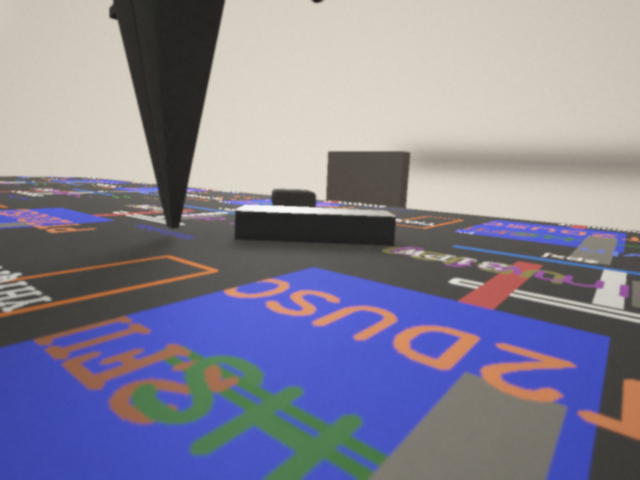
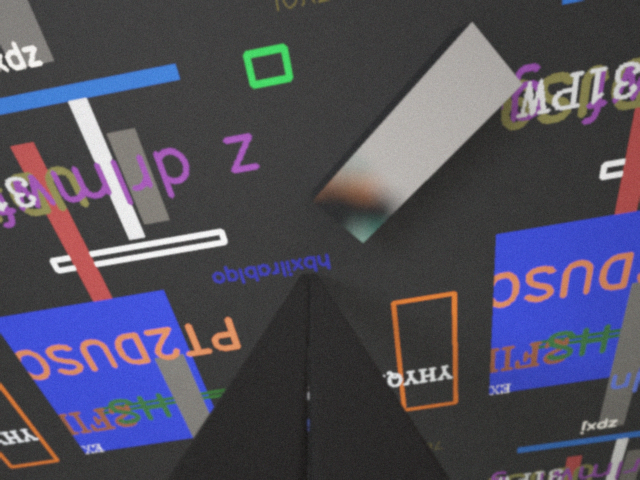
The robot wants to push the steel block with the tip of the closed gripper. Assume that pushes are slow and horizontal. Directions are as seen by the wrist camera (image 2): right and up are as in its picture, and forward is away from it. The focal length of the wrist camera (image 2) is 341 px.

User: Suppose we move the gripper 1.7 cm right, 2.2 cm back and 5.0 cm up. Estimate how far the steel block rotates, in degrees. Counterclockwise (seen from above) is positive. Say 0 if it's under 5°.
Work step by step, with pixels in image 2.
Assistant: The push goes from [309, 276] to [347, 164].
In image 2, it goes mostly up.
The center of mass is at [405, 143].
The push's line passes left of the center of mass.
Pushing up, left of the center of mass, turns it clockwise.
Answer: -13
